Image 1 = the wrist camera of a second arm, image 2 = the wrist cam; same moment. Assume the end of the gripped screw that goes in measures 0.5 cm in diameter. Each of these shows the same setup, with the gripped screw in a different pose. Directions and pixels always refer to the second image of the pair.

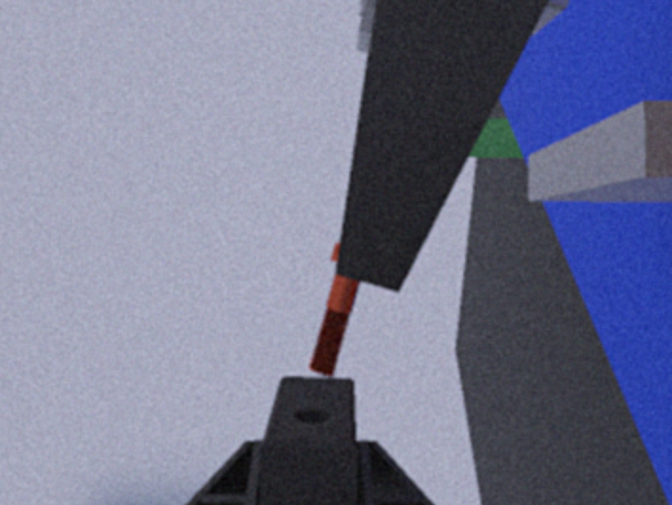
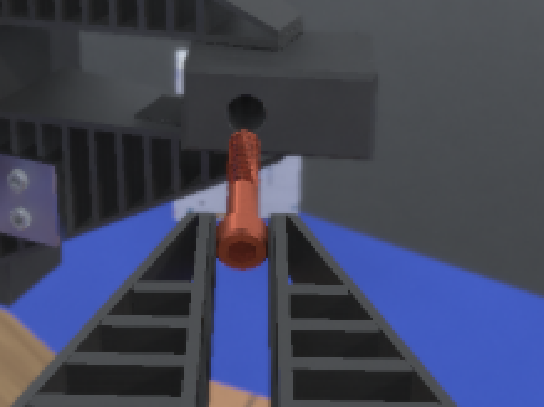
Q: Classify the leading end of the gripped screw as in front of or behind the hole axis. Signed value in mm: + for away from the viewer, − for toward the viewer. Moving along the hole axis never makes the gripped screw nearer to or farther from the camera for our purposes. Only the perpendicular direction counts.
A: +1.1
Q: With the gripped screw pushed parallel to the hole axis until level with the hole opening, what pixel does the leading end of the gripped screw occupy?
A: (247, 121)

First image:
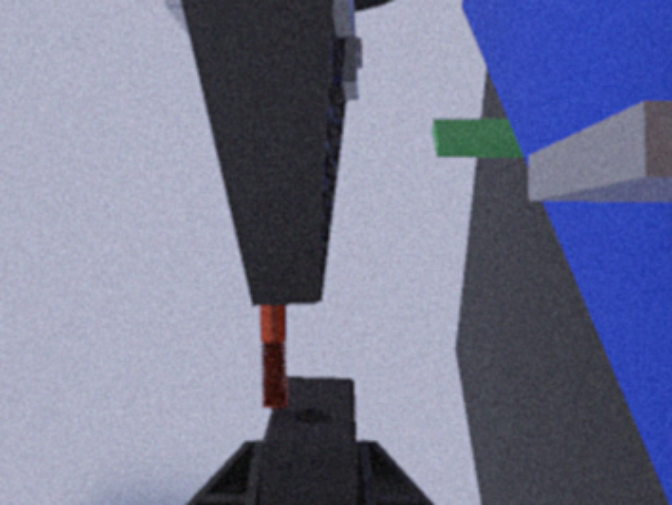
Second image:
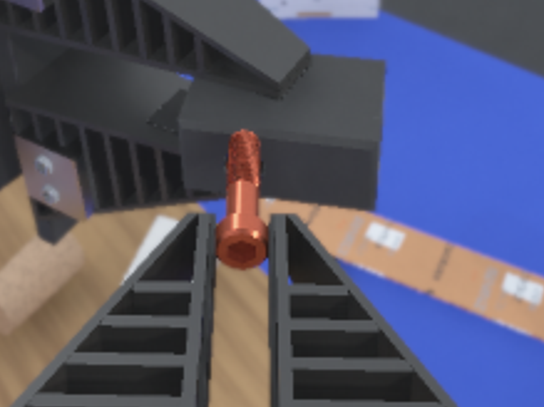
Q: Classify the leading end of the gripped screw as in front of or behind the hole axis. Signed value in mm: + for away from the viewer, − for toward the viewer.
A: -6.8
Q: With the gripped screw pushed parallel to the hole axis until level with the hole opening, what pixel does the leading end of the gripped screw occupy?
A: (245, 136)

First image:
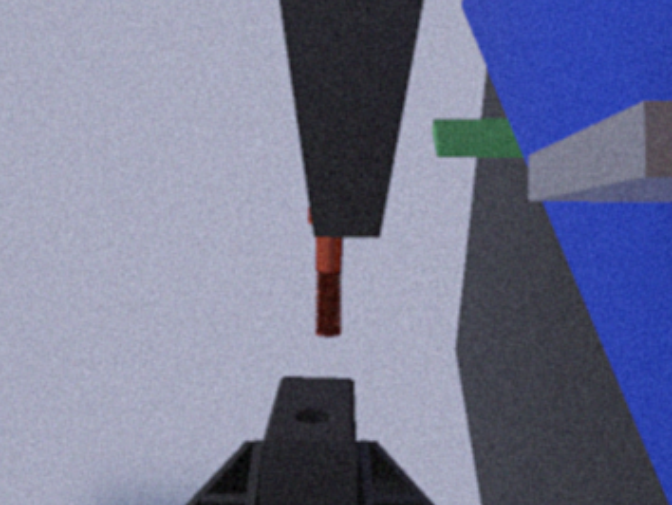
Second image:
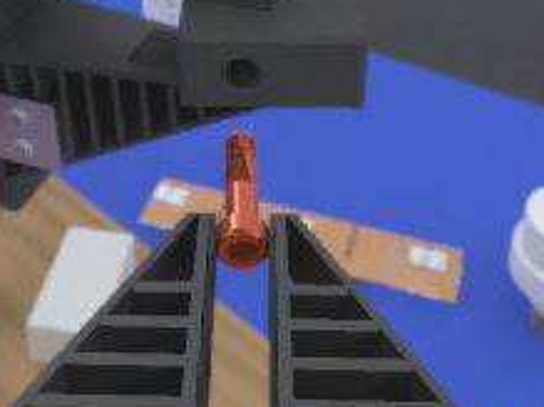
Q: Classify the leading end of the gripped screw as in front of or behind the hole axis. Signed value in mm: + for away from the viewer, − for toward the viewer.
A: +2.4
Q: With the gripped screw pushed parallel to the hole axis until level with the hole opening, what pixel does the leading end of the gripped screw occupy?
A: (241, 86)
